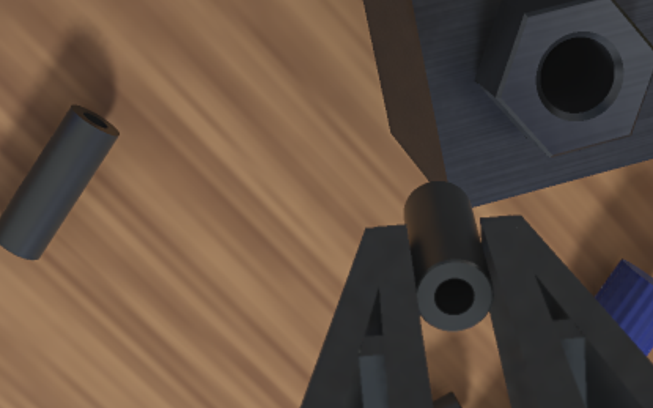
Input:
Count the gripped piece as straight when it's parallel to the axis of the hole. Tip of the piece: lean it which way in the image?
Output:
Left

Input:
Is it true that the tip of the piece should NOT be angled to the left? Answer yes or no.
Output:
no

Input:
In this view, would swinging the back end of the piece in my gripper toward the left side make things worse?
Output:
Yes

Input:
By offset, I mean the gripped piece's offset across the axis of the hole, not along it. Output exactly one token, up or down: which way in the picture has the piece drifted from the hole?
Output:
down

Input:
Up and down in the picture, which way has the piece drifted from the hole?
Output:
Down

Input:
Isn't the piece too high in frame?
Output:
No

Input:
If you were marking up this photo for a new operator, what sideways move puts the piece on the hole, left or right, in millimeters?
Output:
Right, 16.1 mm

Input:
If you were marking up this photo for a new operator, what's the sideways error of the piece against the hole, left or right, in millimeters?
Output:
Left, 16.1 mm

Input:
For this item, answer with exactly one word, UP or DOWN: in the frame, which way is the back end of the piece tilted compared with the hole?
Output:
DOWN

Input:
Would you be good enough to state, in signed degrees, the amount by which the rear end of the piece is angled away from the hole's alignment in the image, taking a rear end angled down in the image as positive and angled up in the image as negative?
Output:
+3°
